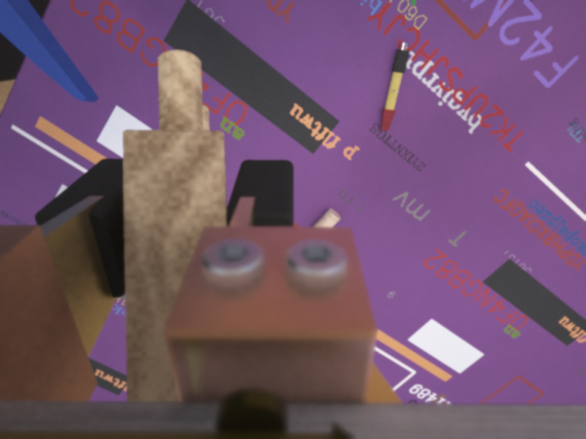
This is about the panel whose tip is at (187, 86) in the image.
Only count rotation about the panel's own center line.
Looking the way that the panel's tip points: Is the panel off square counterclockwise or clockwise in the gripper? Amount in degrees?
Clockwise, 9.3°
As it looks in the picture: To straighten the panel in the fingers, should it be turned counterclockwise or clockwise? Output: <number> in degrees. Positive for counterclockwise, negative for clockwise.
9.3
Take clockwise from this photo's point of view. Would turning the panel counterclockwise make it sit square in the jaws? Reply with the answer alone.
Yes
